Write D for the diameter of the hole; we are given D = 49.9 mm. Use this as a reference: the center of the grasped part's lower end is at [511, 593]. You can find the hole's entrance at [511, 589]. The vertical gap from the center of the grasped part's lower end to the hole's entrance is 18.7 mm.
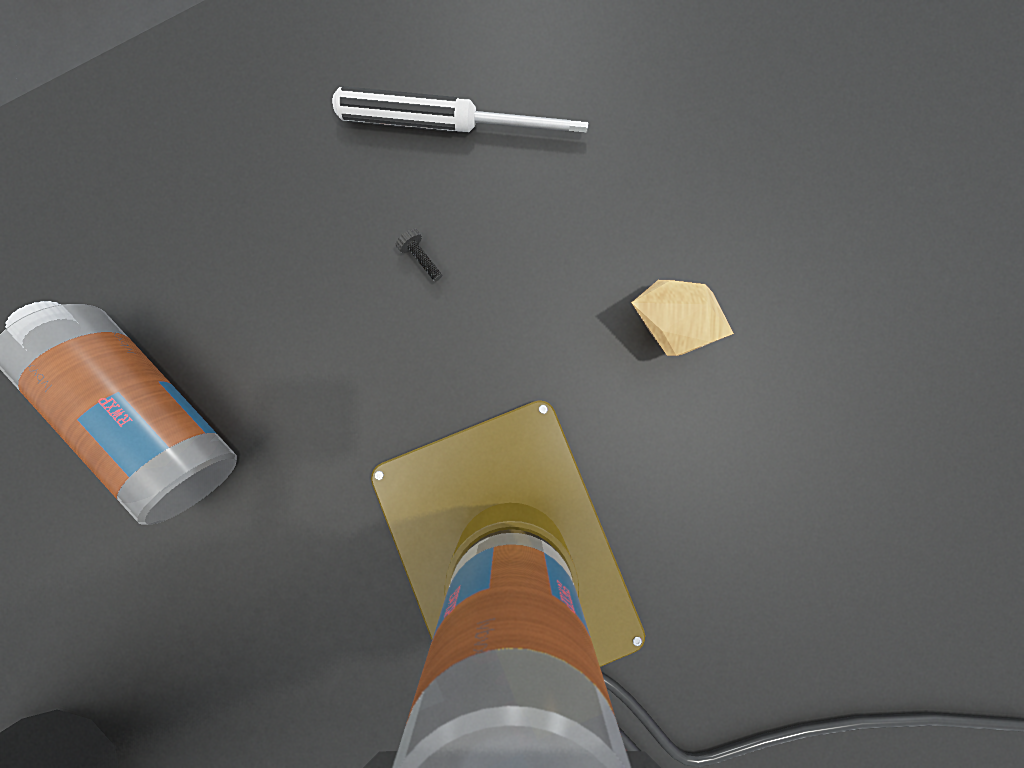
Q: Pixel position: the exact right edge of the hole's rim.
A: [570, 588]
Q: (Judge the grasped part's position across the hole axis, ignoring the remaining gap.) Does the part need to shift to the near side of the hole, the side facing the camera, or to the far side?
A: far
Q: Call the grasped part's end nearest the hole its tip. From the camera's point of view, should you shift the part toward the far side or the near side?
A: The far side
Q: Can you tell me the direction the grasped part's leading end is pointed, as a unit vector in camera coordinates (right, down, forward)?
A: [0.00, 0.00, 1.00]
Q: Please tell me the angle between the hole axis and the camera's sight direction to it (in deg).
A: 19.6
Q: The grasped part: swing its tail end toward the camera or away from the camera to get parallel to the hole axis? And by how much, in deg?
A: 3.4° toward
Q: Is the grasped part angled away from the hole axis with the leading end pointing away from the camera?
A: no
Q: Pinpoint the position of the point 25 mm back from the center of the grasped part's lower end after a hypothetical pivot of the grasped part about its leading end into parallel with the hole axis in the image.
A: [512, 620]
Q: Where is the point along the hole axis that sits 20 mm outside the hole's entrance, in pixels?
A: [512, 608]
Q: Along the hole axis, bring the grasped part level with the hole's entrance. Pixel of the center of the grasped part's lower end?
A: [511, 577]
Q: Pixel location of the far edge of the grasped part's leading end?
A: [512, 650]
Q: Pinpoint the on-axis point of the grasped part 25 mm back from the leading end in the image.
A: [511, 625]
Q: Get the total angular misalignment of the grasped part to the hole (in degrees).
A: 3.4
